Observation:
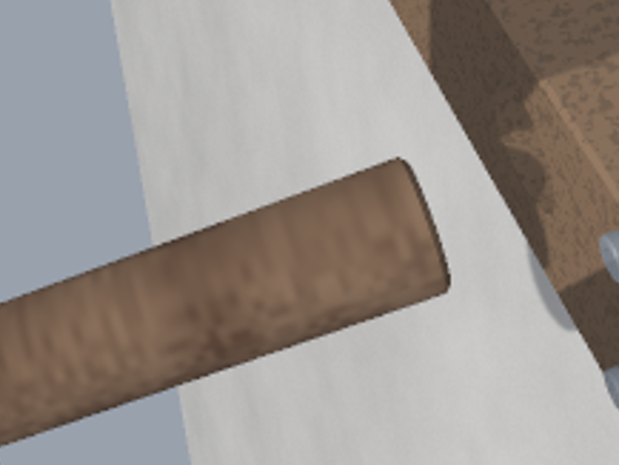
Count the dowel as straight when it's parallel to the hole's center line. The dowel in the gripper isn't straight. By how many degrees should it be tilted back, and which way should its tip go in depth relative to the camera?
2°, tip away from the camera
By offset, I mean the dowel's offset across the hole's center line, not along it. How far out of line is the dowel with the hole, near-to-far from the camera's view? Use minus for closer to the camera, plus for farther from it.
+2 mm
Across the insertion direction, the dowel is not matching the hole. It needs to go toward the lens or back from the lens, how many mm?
Toward the lens, 2 mm.
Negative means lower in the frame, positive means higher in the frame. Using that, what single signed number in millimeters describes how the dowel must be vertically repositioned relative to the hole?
+4 mm
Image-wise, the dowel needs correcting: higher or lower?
Higher
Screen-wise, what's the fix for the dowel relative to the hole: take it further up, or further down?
Take it further up on the screen.
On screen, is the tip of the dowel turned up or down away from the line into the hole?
down
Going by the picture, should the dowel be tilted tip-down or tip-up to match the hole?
tip-up
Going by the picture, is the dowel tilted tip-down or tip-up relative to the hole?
tip-down
